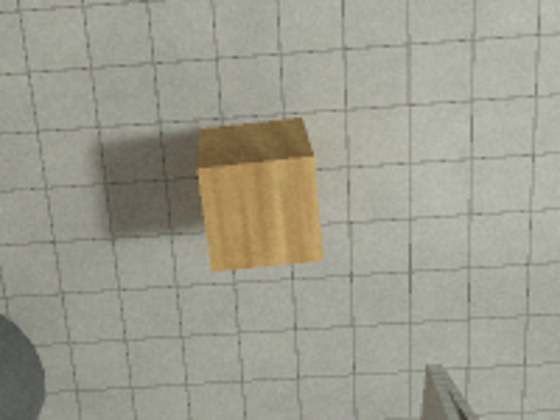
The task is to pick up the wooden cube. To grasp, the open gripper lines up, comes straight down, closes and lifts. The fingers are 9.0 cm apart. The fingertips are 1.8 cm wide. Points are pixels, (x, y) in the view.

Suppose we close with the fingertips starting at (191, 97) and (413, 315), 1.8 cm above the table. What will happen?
It's held firmly, and lifts cleanly.
